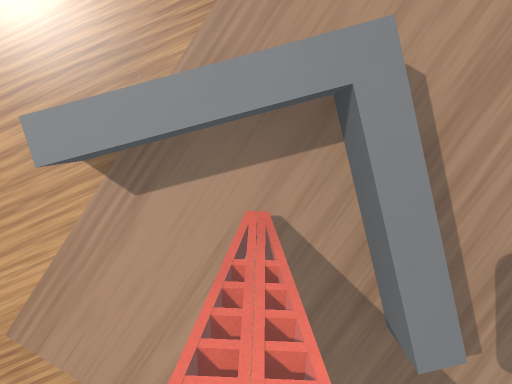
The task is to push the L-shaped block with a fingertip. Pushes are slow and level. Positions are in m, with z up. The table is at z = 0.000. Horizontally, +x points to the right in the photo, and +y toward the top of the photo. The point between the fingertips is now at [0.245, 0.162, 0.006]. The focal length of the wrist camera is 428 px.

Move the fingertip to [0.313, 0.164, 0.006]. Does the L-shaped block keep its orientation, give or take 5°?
No
